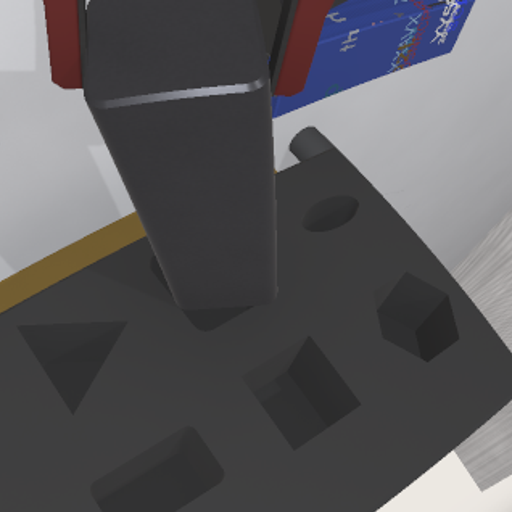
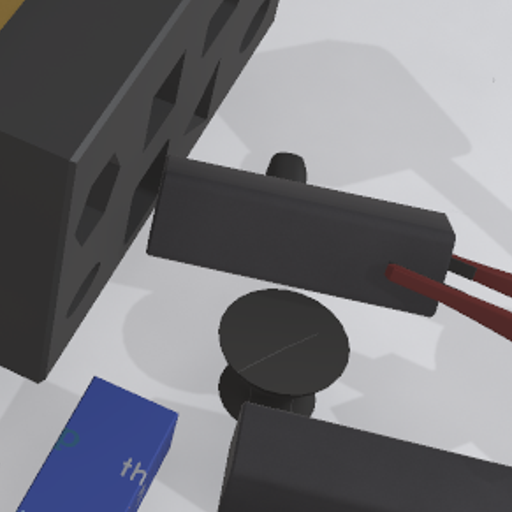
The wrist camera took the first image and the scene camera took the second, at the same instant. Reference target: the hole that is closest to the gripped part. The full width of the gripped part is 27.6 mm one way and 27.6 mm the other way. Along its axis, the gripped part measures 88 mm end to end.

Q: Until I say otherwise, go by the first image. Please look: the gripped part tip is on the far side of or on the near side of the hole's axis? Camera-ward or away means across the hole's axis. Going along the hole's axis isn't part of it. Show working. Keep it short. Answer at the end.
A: The first image: tip at (224, 261), hole at (213, 274)
The second image: tip at (156, 203), hole at (146, 192)
Let g be the gap along the axis, d the offset away from the first image's camera, and s the offset to the right in the first image
s ≈ 1.9 mm
In the first image it looks 4.1 mm out along the axis: 0.54 g + 0.84 d - 0.01 s = 4.1
In the second image it looks 4.1 mm out along the axis: 0.98 g - 0.19 s = 4.1
Solving: g = 4.6 mm, d = 2.0 mm
So: far side
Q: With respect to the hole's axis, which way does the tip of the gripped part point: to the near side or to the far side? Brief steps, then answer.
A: Tip at (224, 261)
50 mm back along its center line: (202, 161)
If it were straight, that would be at (256, 135)
The difference has a component of 32.1 px to the near side
At about 3.38 px/mm, that's 32.1 / 3.38 = 9.5 mm
Its back end leans asin(9.5 / 50) = 11° that way, so its tip points to the far side
So: far side
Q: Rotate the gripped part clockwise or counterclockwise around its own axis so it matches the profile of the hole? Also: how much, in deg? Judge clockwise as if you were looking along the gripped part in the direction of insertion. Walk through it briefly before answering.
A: Across its tip, its midline runs from (177, 265) to (271, 258)
Matched to the hole, that would run from (185, 288) to (261, 236)
So it's rolled about 33° clockwise
So: 33° counterclockwise
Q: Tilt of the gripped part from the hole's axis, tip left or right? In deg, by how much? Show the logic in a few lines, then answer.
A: Tip at (224, 261)
50 mm back along its center line: (202, 161)
If it were straight, that would be at (256, 135)
The difference has a component of 46.1 px left
At about 4.89 px/mm, that's 46.1 / 4.89 = 9.4 mm
Its back end leans asin(9.4 / 50) = 11° that way, so its tip points right
So: 11° right
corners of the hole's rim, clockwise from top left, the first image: (143, 260), (223, 219), (282, 290), (201, 336)
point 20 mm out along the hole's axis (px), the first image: (223, 233)
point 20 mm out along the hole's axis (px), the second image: (205, 217)
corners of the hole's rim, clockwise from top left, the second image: (171, 134), (158, 193), (122, 250), (133, 191)
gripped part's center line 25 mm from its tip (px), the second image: (235, 220)
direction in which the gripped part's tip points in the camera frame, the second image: [-0.97, -0.21, 0.12]
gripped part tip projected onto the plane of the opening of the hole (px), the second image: (142, 197)
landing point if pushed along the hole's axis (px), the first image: (221, 270)
